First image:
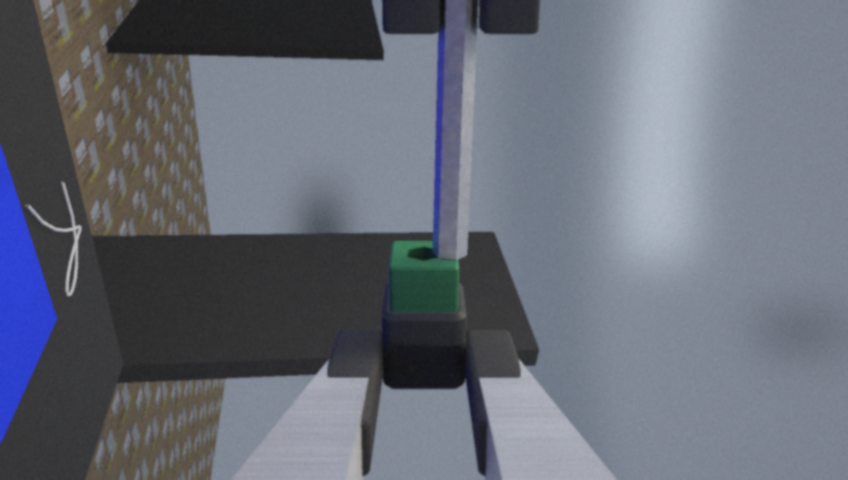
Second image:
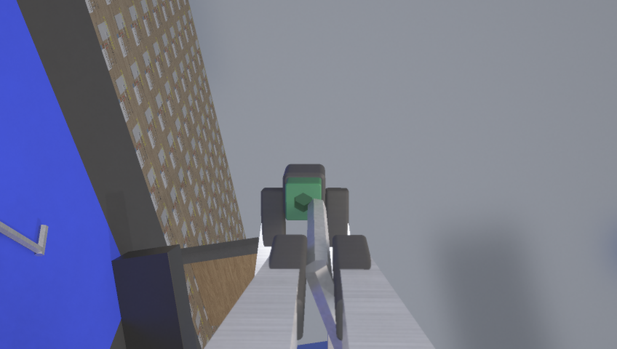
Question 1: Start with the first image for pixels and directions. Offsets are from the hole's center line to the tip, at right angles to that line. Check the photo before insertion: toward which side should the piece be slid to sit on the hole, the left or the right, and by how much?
The left, 4.6 mm

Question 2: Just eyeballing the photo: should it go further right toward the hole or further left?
It should go further left.

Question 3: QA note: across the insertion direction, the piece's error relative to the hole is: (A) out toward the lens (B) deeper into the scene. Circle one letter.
A

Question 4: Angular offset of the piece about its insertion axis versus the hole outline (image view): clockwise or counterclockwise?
counterclockwise

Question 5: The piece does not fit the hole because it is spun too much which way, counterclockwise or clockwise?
counterclockwise

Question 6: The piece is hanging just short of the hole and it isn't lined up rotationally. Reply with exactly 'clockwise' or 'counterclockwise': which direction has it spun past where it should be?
counterclockwise
